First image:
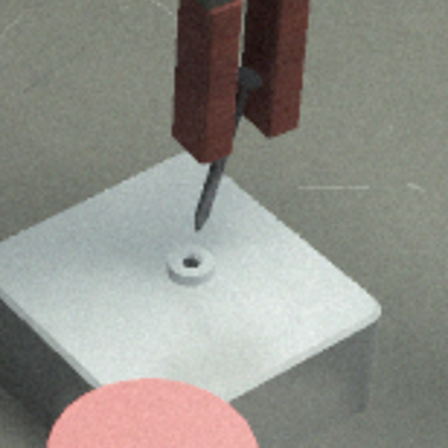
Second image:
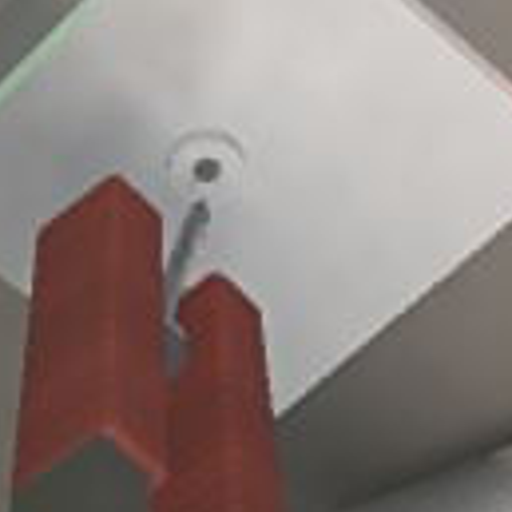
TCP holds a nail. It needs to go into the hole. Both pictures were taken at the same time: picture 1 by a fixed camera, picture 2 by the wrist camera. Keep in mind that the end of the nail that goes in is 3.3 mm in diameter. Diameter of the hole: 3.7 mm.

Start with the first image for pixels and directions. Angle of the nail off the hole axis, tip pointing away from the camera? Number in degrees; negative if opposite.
-9

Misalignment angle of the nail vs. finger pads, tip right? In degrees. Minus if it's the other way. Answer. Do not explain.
-14

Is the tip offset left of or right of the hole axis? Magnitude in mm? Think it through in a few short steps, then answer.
Tip at (196, 232), hole at (190, 260)
Gap along the axis ≈ 8.1 mm
Pushed straight in, it lands at (195, 258)
Its miss has a component of 4.3 px right
Scale that way ≈ 4.45 px/mm
Offset = 4.3 / 4.45 = 1.0 mm
=> right, 1.0 mm

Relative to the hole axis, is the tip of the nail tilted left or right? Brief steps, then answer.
Tip at (196, 232)
30 mm back along its center line: (231, 122)
If it were straight, that would be at (203, 130)
The difference has a component of 28.0 px right
At about 4.66 px/mm, that's 28.0 / 4.66 = 6.0 mm
Its rear end leans asin(6.0 / 30) = 12° that way, so its tip points left
=> left
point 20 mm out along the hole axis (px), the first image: (194, 194)
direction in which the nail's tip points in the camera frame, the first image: [-0.17, 0.79, 0.60]
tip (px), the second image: (203, 200)
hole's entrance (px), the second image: (207, 173)
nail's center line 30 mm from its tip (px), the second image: (169, 300)
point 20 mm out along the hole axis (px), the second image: (213, 258)
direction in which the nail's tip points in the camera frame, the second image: [0.16, -0.24, 0.96]
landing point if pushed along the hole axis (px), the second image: (200, 168)
